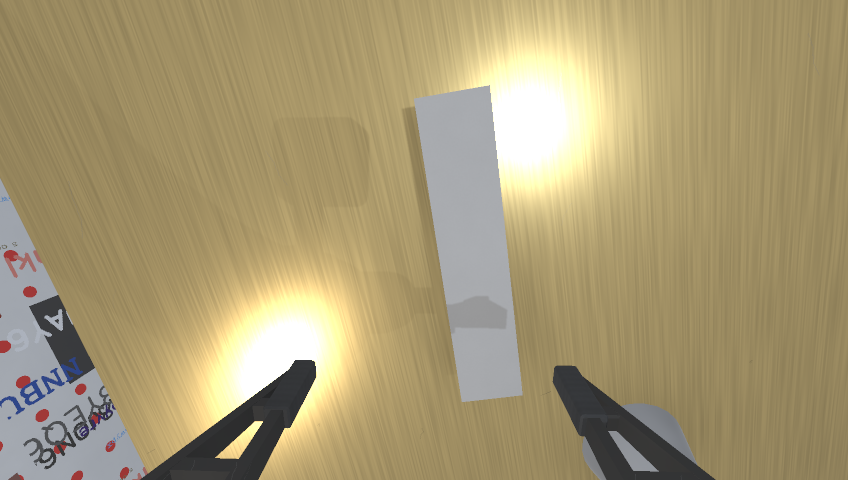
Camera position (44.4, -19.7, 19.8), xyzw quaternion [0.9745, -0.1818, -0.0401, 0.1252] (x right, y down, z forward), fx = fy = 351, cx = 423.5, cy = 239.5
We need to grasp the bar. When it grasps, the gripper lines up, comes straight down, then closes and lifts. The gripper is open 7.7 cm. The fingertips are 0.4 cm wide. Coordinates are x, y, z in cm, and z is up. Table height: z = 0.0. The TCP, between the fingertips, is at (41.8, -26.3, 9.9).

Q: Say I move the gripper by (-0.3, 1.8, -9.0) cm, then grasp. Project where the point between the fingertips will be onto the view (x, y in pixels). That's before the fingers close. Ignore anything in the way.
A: (417, 247)

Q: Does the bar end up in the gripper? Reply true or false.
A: false

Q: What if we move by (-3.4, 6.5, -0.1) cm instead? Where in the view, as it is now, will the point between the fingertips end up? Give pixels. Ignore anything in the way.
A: (249, 226)

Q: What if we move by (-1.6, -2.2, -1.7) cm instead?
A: (415, 401)

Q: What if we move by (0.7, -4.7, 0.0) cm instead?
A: (498, 473)

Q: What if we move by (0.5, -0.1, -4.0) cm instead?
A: (444, 314)
